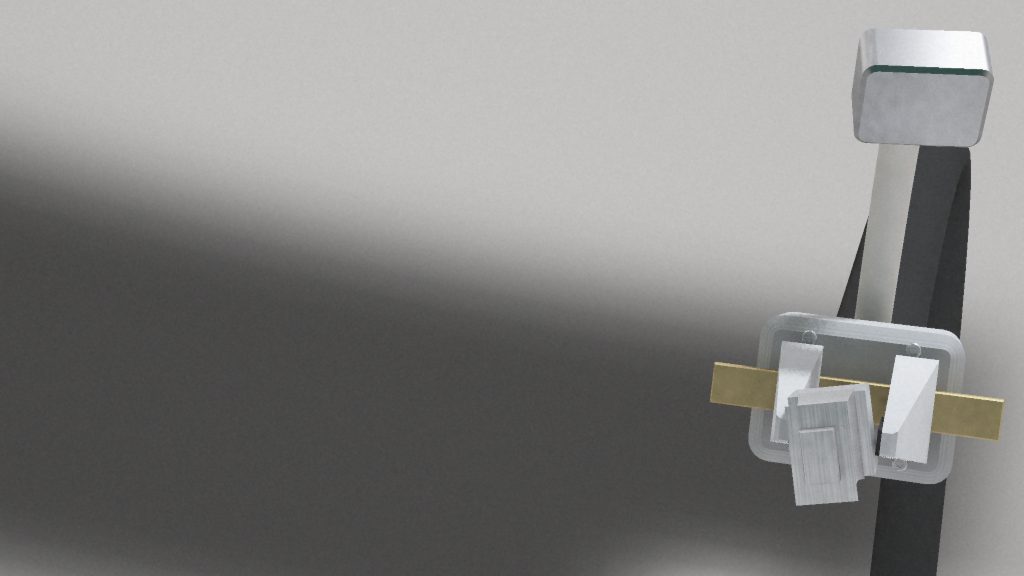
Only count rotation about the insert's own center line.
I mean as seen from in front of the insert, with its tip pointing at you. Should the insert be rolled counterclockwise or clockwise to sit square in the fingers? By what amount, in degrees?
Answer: Clockwise, 13°
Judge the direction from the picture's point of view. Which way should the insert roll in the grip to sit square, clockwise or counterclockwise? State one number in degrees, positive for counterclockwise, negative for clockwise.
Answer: -13
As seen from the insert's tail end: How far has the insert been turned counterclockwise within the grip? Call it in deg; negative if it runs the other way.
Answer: -13
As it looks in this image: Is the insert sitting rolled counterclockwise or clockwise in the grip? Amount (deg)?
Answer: Counterclockwise, 13°
